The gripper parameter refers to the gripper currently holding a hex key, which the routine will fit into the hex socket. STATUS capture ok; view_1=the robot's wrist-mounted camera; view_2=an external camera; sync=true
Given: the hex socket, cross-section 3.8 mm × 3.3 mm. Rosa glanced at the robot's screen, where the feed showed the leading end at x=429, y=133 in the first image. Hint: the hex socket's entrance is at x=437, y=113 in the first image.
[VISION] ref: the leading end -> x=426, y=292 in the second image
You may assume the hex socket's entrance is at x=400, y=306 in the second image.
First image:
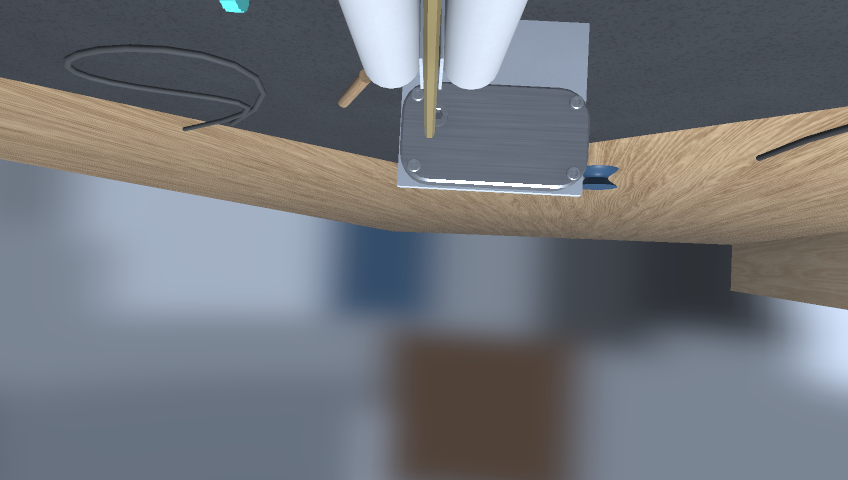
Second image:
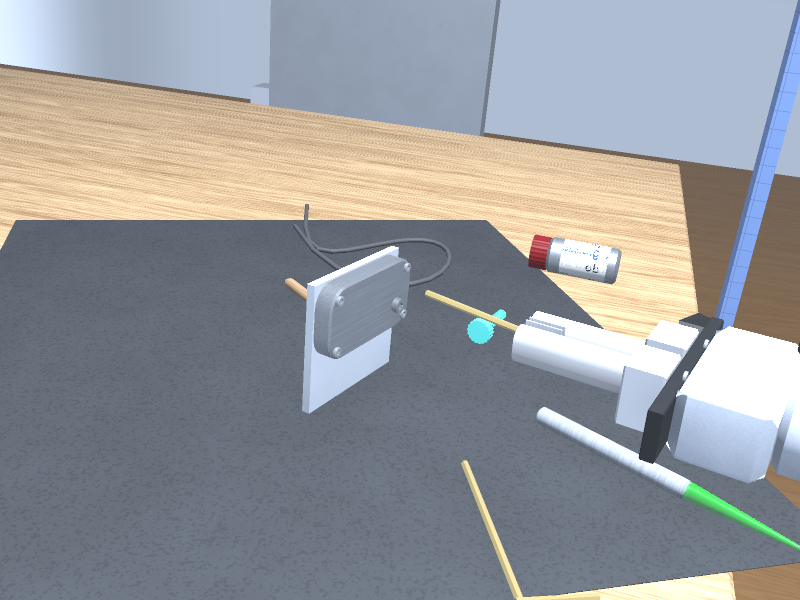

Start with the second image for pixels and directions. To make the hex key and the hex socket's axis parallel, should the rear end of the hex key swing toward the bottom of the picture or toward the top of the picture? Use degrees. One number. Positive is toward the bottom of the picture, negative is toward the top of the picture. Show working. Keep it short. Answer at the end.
Leading end at x=426, y=292
30 mm back along its center line: x=480, y=314
If it were straight, that would be at x=480, y=310
The difference has a component of 4.2 px toward the bottom of the picture
At about 2.12 px/mm, that's 4.2 / 2.12 = 2.0 mm
Its rear end leans asin(2.0 / 30) = 4° that way, so its leading end points toward the top of the picture
=> -4
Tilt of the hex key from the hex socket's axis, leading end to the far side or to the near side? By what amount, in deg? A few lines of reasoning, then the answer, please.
Leading end at x=426, y=292
30 mm back along its center line: x=480, y=314
If it were straight, that would be at x=480, y=310
The difference has a component of 0.8 px to the far side
At about 0.79 px/mm, that's 0.8 / 0.79 = 1.0 mm
Its rear end leans asin(1.0 / 30) = 2° that way, so its leading end points to the near side
=> near side, 2 deg
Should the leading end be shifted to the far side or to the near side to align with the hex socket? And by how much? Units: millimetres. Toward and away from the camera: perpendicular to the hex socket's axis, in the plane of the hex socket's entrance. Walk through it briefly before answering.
The second image: leading end at x=426, y=292, hex socket at x=400, y=306
The first image: leading end at x=429, y=133, hex socket at x=437, y=113
Let g be the gap along the axis, d the offset away from the second image's camera, and s the offset downward in the second image
s ≈ -10.2 mm
In the second image it looks 9.7 mm out along the axis: 0.89 g + 0.46 d + 0.01 s = 9.7
In the first image it looks -2.1 mm across the axis (right is positive): -0.9 d + 0.43 s = -2.1
Solving: g = 12.3 mm, d = -2.5 mm
=> far side, 2.5 mm
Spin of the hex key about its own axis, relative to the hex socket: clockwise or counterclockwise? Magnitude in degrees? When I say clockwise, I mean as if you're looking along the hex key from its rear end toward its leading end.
counterclockwise, 2 deg
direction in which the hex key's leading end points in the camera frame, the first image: [0.00, 0.11, 0.99]
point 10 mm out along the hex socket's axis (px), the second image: x=417, y=312
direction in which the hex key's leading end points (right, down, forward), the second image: [-0.83, -0.34, 0.43]
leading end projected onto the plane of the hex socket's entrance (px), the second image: x=404, y=286
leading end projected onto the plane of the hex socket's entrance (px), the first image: x=429, y=142
